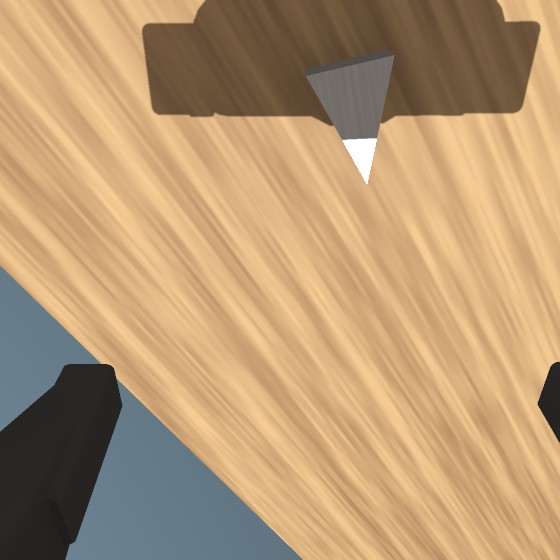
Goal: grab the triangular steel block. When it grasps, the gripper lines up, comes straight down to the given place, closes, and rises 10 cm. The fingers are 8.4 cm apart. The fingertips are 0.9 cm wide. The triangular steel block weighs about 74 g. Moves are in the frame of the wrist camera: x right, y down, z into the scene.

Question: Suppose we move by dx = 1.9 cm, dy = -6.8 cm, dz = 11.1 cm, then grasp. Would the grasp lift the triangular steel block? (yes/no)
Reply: yes

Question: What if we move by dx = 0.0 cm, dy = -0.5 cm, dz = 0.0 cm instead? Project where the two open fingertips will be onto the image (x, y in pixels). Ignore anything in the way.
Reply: (119, 362) and (542, 360)

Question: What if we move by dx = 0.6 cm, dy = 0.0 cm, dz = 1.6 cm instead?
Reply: (165, 372) and (532, 370)

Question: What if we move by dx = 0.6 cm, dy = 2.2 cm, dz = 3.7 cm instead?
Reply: (182, 438) and (494, 437)

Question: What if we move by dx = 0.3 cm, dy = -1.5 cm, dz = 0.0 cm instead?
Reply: (132, 311) and (556, 309)

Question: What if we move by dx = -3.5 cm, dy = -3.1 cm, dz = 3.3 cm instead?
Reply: (23, 242) and (345, 241)
